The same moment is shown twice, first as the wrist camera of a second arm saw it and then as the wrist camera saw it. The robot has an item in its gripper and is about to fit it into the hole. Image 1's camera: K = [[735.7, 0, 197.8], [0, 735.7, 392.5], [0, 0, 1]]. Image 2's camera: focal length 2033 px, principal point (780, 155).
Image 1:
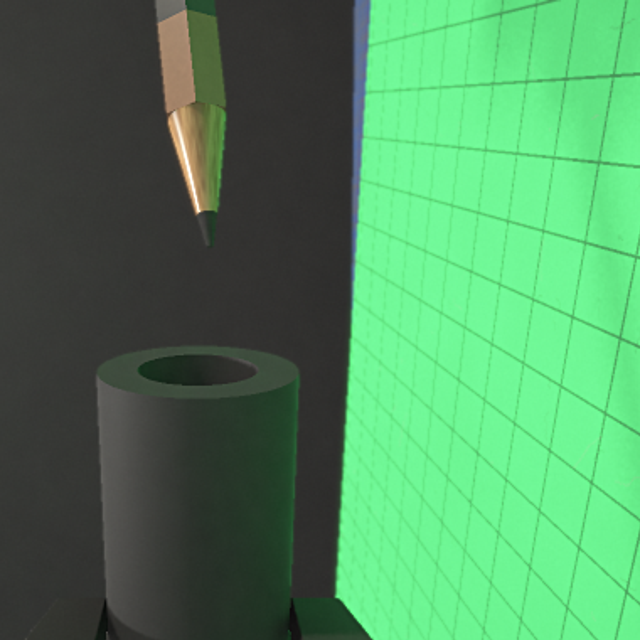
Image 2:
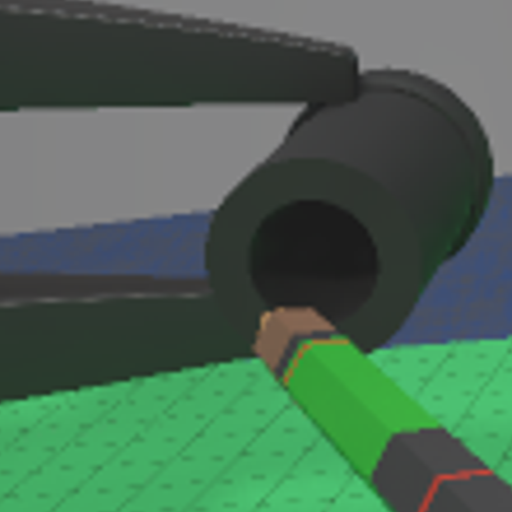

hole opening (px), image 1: (197, 368)
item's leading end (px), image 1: (210, 246)
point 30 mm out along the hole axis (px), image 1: (197, 89)
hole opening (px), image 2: (313, 263)
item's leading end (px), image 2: (264, 315)
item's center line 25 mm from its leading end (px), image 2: (315, 366)
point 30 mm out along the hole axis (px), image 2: (239, 352)
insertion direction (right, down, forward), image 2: [0.00, -0.22, 0.97]
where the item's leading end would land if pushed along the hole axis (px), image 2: (298, 275)
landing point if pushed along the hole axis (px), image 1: (210, 372)

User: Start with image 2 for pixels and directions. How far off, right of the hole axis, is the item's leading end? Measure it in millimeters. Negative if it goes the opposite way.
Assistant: -2

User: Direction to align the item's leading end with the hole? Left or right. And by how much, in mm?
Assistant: 2 mm right

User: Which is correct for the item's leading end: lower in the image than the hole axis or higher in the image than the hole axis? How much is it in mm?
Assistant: 1 mm lower

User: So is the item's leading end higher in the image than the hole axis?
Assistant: no

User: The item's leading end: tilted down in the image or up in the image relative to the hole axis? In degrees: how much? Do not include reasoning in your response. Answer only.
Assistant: 5.4° down

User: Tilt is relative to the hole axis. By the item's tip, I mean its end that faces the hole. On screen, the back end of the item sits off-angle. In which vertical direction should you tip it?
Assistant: Down

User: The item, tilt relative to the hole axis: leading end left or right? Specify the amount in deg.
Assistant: 24.4° left

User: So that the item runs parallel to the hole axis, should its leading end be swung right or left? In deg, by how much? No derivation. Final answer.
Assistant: 24.4° right

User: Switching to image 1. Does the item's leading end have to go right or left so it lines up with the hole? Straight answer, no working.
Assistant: left

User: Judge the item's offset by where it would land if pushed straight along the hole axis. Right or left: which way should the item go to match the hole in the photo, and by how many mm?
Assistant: Left, 1 mm

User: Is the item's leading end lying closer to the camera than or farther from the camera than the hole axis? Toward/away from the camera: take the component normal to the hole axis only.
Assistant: closer
